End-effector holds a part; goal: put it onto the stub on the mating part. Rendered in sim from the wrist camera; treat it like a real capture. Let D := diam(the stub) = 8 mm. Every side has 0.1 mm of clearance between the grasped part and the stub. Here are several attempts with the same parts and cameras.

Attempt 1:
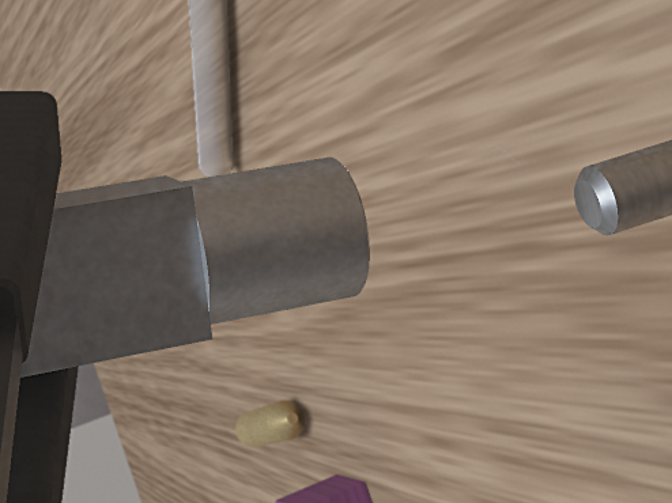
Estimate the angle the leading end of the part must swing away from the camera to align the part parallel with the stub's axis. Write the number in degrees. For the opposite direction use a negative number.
-6

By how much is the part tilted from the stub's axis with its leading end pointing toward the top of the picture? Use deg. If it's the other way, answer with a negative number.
-6

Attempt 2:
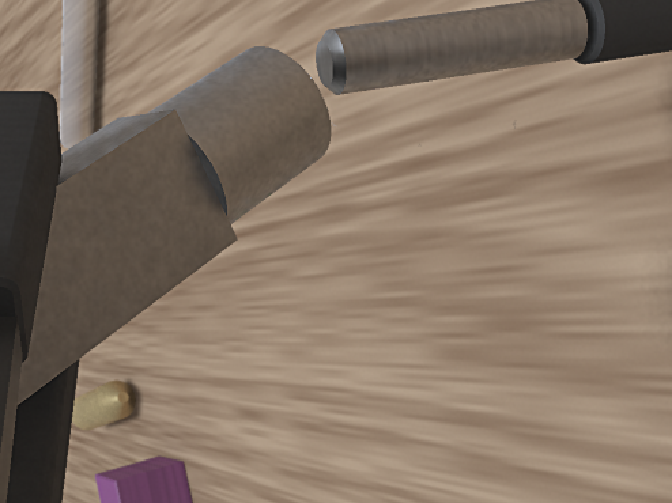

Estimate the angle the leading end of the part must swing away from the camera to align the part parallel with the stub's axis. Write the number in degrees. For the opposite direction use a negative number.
-21

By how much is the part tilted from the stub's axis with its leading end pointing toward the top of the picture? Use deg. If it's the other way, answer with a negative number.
20
